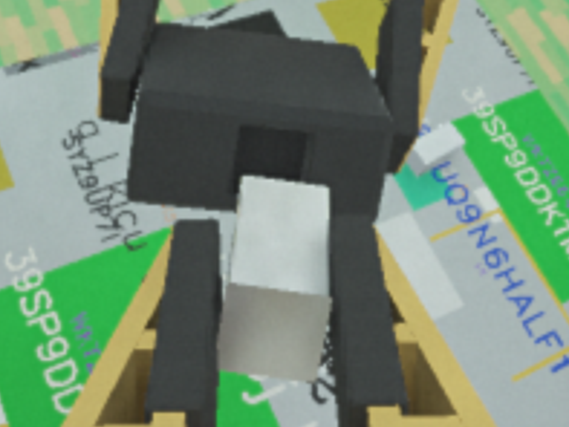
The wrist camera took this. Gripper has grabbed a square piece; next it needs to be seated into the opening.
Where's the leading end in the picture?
[279, 219]
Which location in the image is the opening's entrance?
[271, 165]
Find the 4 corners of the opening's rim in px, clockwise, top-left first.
[239, 126], [314, 134], [303, 202], [229, 195]
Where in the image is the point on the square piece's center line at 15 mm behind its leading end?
[275, 278]
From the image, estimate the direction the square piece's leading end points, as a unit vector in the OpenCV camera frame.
[0.02, -0.31, 0.95]
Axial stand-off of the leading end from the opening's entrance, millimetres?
29 mm
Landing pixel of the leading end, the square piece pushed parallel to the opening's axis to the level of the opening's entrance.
[268, 143]
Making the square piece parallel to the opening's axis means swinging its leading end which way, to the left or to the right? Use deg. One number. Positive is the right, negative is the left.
-7
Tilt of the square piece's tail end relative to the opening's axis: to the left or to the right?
Left
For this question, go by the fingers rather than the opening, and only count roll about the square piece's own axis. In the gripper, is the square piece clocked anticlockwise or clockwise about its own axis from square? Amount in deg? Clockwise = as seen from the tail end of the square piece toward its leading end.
9 degrees clockwise
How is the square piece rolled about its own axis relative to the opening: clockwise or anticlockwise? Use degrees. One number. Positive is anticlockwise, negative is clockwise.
0
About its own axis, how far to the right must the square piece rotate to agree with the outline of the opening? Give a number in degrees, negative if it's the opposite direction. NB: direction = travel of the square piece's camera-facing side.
0
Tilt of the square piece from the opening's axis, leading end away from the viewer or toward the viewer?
Toward
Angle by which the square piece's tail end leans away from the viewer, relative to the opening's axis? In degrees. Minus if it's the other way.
+3
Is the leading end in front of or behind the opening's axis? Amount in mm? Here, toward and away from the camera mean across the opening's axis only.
4 mm in front
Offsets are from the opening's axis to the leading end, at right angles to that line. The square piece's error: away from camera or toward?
Toward the camera.
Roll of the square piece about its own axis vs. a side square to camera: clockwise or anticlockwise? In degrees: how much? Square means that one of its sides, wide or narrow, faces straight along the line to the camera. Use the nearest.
5 degrees clockwise
